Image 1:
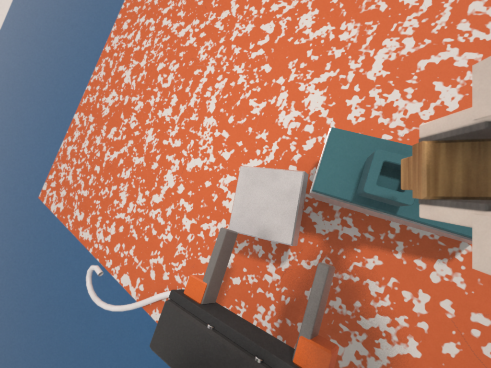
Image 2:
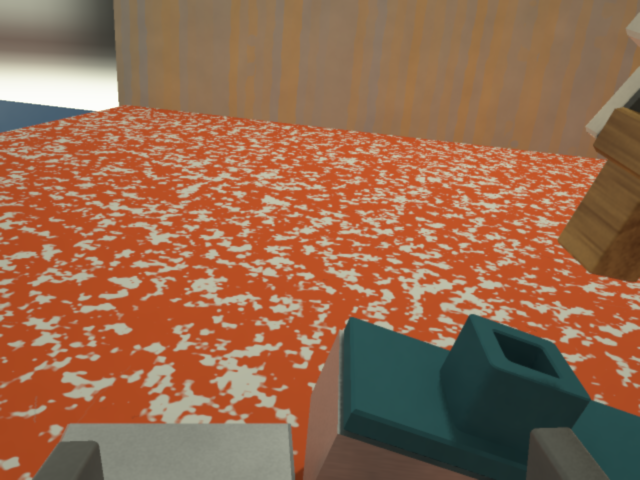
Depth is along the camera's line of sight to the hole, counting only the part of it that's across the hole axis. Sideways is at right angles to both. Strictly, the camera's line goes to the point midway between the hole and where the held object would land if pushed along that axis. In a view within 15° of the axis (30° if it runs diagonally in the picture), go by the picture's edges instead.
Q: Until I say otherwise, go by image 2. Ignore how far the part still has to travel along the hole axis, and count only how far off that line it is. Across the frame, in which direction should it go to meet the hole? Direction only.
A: left
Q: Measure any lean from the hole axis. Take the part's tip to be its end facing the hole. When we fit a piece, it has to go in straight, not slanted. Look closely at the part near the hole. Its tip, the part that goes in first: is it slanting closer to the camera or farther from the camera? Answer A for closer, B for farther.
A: B
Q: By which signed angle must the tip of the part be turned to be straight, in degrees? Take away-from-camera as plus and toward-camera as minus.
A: -5.7°
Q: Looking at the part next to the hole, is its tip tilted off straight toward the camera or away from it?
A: Its tip is tilted off away from the camera.
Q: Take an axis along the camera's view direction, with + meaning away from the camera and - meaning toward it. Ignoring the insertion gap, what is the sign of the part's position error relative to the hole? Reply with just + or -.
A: -
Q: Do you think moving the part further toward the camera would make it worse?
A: Yes
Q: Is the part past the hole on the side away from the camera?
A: No
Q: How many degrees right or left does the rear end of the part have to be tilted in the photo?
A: 2.8° left.
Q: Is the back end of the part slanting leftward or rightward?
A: It slants rightward.
